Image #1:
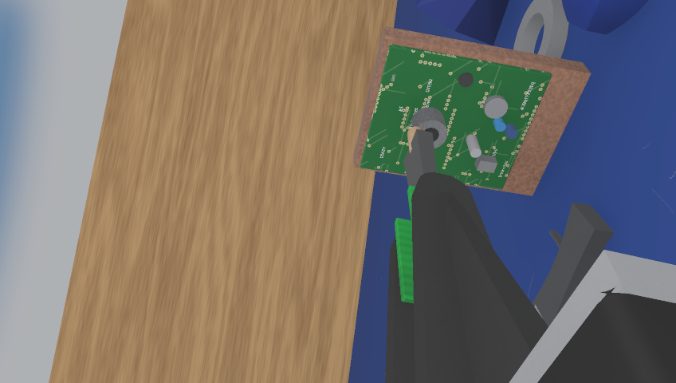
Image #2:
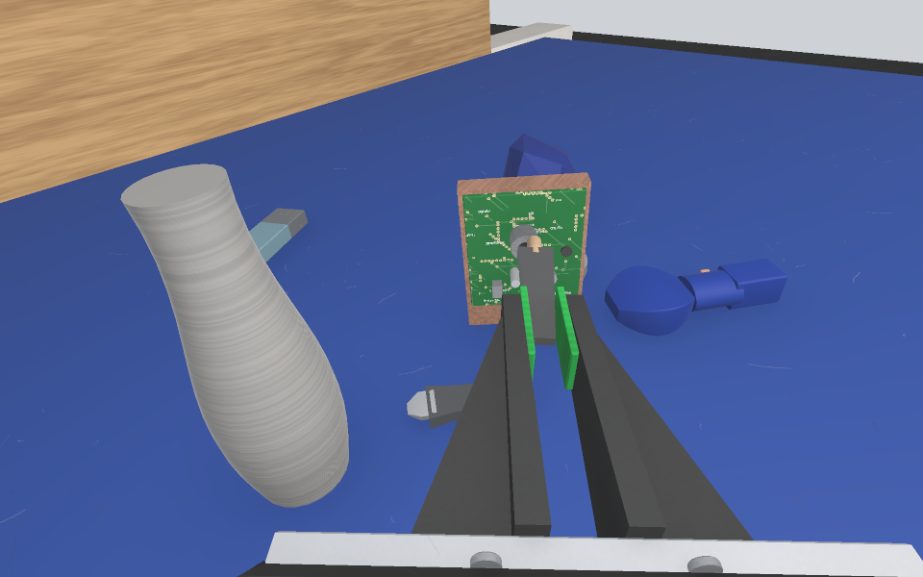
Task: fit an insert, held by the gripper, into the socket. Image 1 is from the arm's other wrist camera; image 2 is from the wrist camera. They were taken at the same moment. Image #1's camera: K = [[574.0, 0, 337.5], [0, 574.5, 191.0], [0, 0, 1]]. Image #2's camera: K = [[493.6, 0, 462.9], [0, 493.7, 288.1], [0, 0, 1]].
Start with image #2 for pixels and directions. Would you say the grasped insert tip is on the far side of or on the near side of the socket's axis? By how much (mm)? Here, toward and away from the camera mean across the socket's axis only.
near side, 5.7 mm

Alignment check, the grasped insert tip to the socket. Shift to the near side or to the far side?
far side

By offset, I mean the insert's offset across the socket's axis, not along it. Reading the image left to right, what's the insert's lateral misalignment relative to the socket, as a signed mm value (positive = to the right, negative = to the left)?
+3.5 mm

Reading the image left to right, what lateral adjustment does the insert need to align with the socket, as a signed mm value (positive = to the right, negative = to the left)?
-3.5 mm

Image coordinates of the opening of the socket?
(525, 248)

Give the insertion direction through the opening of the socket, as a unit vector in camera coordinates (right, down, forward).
[0.02, -0.60, 0.80]

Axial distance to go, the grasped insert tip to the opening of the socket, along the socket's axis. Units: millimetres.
5.2 mm

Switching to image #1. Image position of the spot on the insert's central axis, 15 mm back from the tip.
(419, 162)

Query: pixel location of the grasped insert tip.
(415, 133)

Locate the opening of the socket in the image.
(430, 135)

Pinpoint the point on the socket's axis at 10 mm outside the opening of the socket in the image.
(434, 152)

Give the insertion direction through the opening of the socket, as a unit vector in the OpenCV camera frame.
[0.01, -0.60, 0.80]

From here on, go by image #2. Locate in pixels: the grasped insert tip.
(533, 241)

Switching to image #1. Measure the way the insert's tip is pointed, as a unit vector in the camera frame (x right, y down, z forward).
[0.02, -0.63, 0.78]

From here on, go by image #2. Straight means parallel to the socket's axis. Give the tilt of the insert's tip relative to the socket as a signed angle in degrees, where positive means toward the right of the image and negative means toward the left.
+2°

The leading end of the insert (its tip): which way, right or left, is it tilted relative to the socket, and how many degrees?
Right, 2°

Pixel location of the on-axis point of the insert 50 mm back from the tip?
(542, 338)

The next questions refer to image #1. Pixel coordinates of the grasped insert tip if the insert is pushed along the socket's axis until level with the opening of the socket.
(413, 124)

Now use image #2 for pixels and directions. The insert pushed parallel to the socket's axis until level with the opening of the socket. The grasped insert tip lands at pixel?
(532, 233)

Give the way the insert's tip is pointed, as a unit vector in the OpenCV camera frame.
[0.07, -0.60, 0.79]
